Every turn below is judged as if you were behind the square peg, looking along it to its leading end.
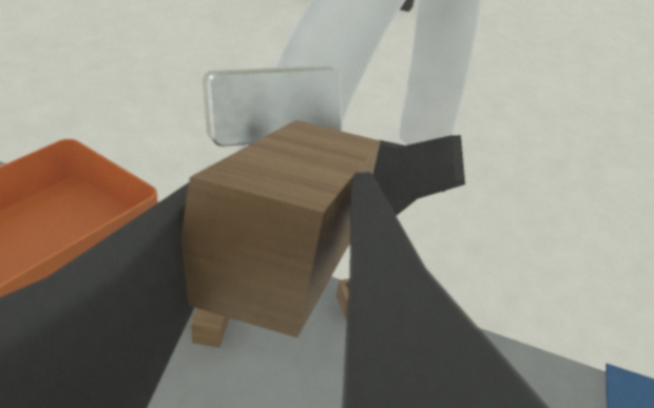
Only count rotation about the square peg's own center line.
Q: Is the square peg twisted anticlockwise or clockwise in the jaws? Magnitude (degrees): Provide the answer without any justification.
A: 14° clockwise
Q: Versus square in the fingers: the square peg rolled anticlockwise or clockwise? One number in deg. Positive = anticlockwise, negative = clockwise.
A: -14
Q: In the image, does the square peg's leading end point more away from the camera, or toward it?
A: Away
